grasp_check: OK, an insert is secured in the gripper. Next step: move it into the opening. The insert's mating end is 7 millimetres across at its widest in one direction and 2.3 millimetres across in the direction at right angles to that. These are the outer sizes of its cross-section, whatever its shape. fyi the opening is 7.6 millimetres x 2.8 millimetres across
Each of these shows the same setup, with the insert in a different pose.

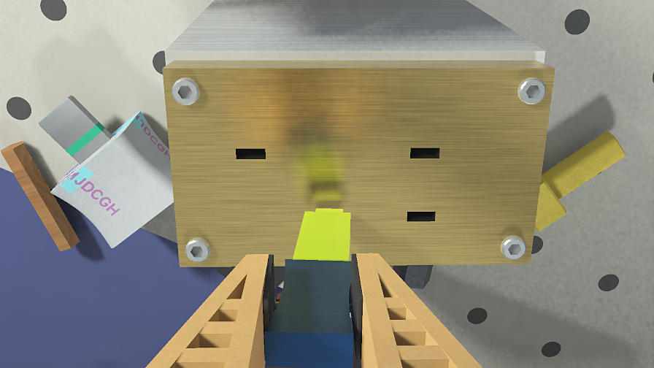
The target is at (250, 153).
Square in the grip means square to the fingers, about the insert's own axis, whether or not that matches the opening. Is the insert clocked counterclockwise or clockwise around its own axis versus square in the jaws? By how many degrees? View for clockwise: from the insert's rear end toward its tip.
0 degrees

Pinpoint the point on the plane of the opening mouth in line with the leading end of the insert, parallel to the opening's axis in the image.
(329, 208)

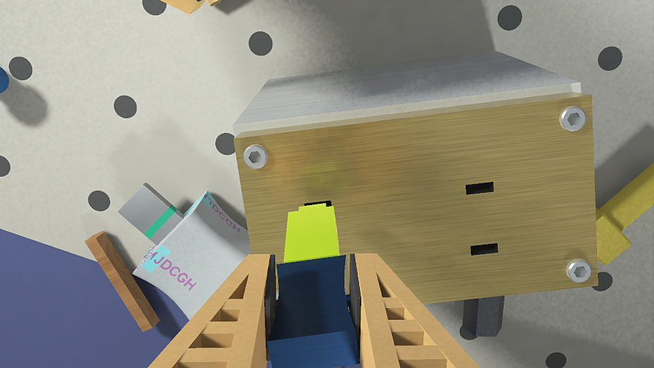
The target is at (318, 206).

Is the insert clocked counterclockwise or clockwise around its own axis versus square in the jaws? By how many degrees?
8 degrees counterclockwise

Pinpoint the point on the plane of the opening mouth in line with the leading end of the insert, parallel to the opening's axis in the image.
(314, 198)
